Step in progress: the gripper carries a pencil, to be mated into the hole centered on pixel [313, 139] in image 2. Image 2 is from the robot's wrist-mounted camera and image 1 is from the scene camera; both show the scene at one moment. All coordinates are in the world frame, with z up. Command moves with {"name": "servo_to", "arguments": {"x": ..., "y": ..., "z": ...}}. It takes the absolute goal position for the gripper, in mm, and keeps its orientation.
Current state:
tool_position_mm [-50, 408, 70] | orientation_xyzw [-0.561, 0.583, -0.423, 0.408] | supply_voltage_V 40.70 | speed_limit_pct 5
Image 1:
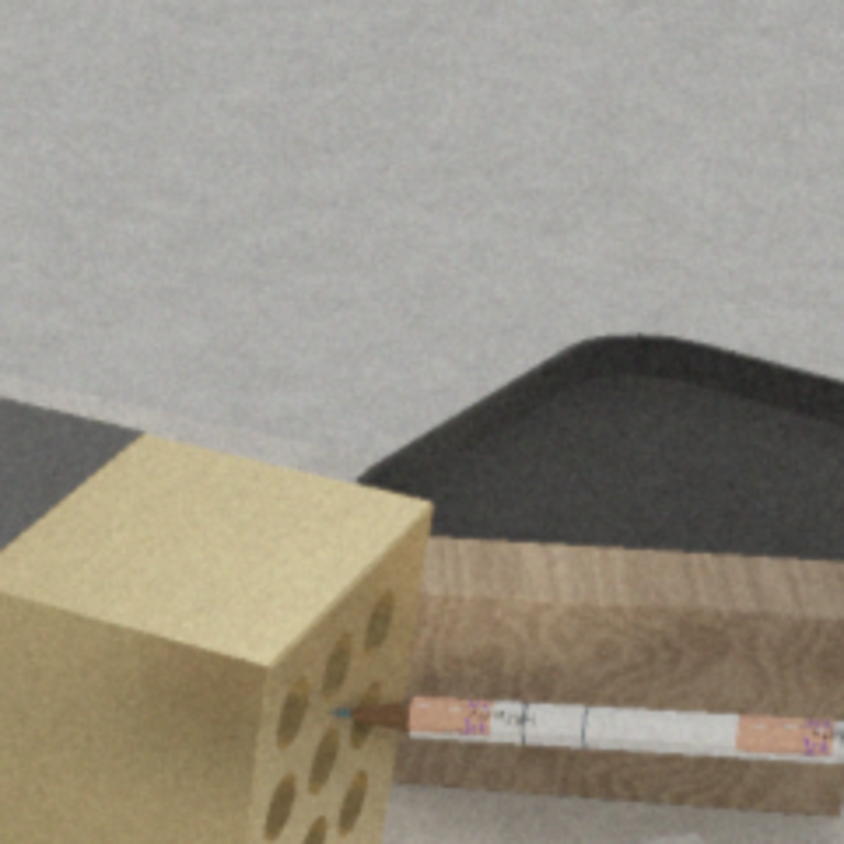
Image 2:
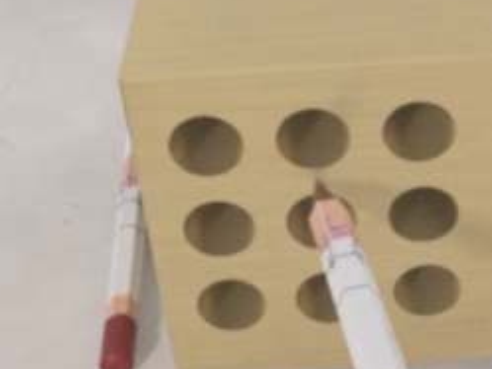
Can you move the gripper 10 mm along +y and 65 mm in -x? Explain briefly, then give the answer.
Now at [-50, 408, 70]
Move by [-65, 10, 0]
x: -50 - 65 = -115
y: 408 + 10 = 418
z: 70 + 0 = 70
Final answer: {"name": "servo_to", "arguments": {"x": -115, "y": 418, "z": 70}}
